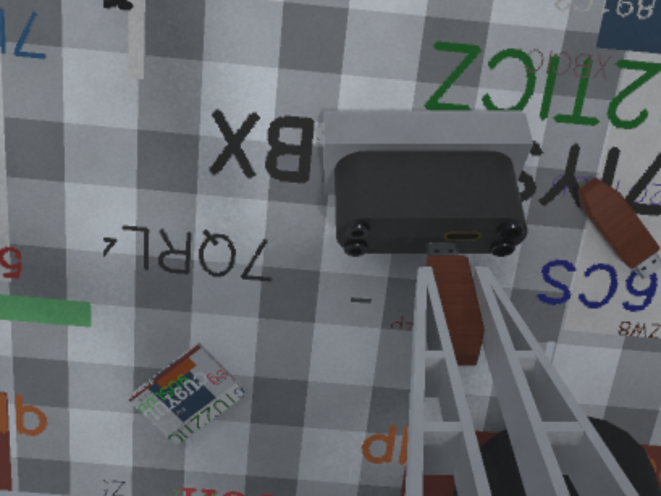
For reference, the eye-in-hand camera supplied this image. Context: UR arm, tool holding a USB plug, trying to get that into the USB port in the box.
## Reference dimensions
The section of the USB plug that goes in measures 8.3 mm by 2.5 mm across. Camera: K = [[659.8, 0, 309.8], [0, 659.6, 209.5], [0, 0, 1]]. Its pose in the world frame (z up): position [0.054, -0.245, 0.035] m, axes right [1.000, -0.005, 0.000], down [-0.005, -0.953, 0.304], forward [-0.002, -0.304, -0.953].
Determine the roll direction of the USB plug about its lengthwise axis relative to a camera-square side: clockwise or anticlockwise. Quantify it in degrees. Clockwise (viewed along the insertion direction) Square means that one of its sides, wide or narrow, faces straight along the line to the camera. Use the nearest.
clockwise, 15 degrees
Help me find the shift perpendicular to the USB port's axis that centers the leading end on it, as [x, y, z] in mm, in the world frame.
[6.1, -0.3, -0.2]
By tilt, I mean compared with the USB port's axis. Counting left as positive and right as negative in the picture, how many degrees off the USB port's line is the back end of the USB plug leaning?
-3°
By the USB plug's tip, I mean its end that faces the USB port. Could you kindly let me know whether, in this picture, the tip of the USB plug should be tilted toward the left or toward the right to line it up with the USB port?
The tip should be tilted toward the right.
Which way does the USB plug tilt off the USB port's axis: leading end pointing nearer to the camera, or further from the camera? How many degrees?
further, 11 degrees
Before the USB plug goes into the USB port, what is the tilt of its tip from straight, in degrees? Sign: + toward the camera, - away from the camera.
-11°
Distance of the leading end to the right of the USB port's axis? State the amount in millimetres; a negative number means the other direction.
-6
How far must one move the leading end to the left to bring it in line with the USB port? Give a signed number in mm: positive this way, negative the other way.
-6
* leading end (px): (441, 245)
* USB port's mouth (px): (462, 236)
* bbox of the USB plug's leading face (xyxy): [425, 242, 456, 248]
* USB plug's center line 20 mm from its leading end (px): (453, 305)
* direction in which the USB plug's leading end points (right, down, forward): [0.00, -0.69, 0.72]
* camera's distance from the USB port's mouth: 18.2 cm
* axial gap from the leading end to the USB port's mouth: 3 mm
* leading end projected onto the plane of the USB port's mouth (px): (440, 235)
